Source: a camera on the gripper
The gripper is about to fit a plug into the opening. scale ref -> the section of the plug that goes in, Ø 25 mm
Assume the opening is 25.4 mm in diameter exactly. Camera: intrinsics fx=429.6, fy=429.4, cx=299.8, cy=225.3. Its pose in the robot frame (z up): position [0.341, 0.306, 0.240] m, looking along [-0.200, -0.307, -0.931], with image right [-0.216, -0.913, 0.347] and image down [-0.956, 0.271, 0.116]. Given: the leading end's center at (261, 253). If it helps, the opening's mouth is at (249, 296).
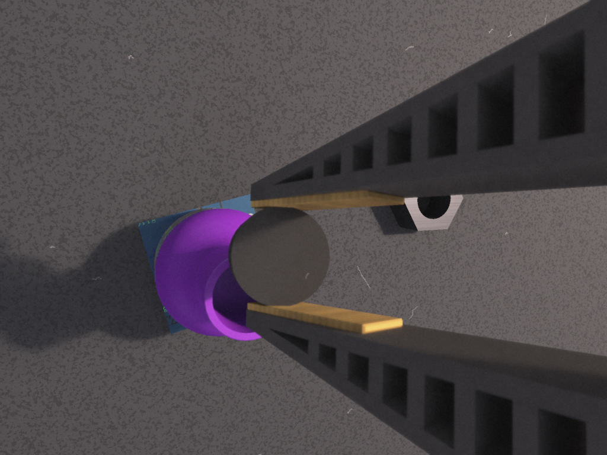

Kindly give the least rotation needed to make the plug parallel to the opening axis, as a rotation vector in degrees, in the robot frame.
[2, -6, 0]
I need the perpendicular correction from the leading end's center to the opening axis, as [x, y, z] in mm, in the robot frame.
[-14.3, 6.5, 1.1]
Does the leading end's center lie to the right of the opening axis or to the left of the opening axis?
Right
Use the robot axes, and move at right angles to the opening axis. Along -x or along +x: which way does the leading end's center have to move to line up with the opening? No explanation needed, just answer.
-x
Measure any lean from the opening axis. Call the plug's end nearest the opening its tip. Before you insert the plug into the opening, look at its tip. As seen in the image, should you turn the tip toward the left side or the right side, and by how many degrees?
The left side, 4 degrees
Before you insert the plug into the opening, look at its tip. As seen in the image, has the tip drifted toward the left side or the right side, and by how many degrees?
The right side, 4 degrees
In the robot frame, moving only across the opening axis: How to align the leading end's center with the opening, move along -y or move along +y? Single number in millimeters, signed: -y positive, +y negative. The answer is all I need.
-6.5
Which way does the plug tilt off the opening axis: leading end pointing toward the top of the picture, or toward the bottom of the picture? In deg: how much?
5° down
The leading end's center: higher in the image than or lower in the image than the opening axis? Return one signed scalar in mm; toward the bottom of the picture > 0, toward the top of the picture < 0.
-15.5
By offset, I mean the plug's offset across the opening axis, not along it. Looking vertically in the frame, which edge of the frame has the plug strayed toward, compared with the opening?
The top edge
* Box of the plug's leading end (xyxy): [230, 222, 292, 285]
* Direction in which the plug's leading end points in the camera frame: [-0.26, 0.04, 0.96]
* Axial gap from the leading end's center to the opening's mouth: 7.4 mm
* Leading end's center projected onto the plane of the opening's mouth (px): (256, 251)
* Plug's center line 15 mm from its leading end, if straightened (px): (274, 258)
